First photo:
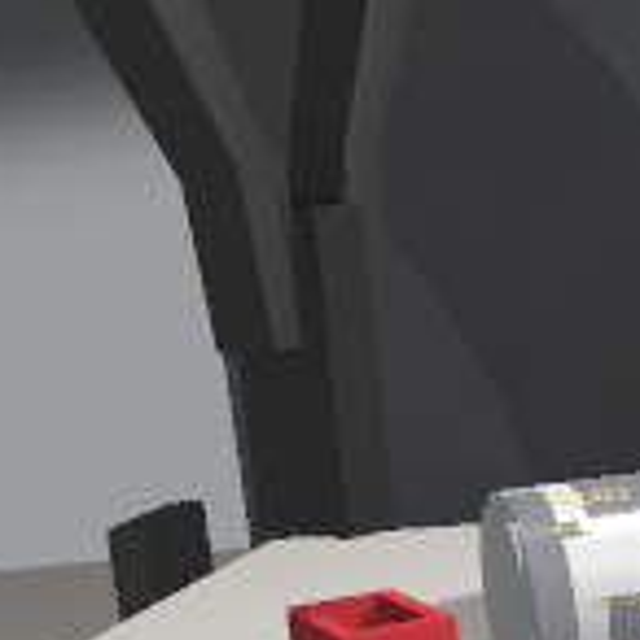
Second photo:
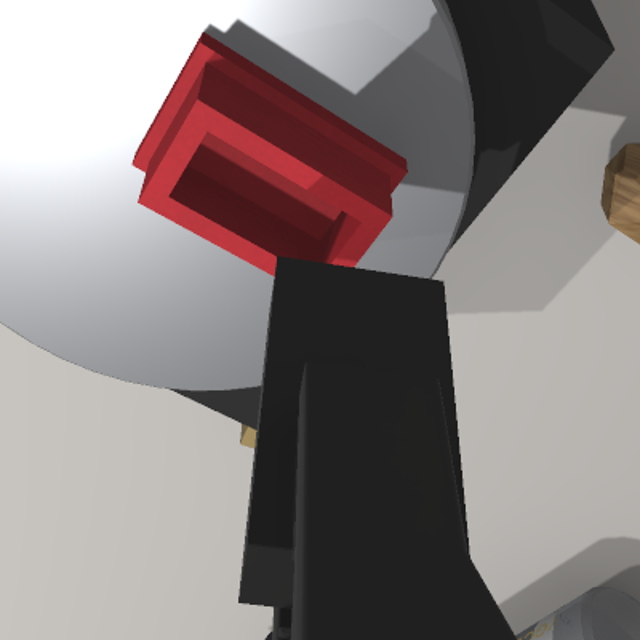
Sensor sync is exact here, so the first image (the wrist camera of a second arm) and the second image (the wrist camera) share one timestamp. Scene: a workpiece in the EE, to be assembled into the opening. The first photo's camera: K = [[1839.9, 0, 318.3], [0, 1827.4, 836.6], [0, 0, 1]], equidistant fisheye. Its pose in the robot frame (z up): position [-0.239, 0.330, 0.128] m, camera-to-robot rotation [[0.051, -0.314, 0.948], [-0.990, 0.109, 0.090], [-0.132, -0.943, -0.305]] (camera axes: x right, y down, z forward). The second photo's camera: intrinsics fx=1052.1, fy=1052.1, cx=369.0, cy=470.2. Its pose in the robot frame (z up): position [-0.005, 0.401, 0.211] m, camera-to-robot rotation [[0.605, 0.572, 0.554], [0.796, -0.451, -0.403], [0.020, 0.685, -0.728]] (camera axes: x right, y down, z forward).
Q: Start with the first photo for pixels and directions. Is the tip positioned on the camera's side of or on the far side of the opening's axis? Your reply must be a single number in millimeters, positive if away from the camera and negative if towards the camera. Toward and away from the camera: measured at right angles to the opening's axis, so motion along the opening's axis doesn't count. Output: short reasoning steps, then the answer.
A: The first photo: tip at (325, 531), opening at (367, 612)
The second photo: tip at (355, 296), opening at (266, 209)
Let g be the gap along the axis, d the offset away from the first photo's camera, and s the offset to the right in the first photo
s ≈ -4.9 mm
In the first photo it looks 14.2 mm out along the axis: 0.98 g + 0.19 d = 14.2
In the second photo it looks 13.9 mm across the axis (right is positive): 0.76 d - 0.65 s = 13.9
Solving: g = 11.8 mm, d = 14.1 mm
So: +14.1
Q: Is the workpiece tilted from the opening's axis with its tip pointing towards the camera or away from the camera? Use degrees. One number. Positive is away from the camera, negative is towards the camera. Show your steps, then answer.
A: If it were straight, the workpiece would be seen about 82° from end-on
It's seen about 82° from end-on
Its rear end leans 82 - 82 = 0°
So: 0
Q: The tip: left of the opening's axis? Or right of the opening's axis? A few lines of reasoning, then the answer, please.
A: Tip at (325, 531), opening at (367, 612)
Gap along the axis ≈ 11.7 mm
Pushed straight in, it lands at (335, 600)
Its miss has a component of 30.2 px left
Scale that way ≈ 6.13 px/mm
Offset = 30.2 / 6.13 = 4.9 mm
So: Left
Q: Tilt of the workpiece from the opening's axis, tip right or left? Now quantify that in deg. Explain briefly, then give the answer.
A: Tip at (325, 531)
50 mm back along its center line: (293, 233)
If it were straight, that would be at (285, 234)
The difference has a component of 8.1 px right
At about 6.19 px/mm, that's 8.1 / 6.19 = 1.3 mm
Its rear end leans asin(1.3 / 50) = 1° that way, so its tip points left
So: Left, 1 deg
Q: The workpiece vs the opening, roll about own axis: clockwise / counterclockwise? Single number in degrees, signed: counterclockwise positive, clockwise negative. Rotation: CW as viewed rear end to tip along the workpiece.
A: +24
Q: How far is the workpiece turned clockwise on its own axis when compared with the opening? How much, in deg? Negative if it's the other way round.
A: -24
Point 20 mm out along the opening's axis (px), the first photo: (351, 489)
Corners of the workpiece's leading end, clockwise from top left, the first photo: (258, 533), (304, 524), (395, 529), (349, 539)
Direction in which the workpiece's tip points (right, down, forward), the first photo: [0.11, 0.95, 0.30]
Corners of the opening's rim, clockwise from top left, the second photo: (207, 131), (362, 222), (319, 280), (168, 196)
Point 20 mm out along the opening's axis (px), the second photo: (258, 285)
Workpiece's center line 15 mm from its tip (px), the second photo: (354, 362)
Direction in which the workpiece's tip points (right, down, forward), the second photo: [0.00, -0.70, 0.71]
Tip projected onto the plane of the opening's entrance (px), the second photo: (354, 253)
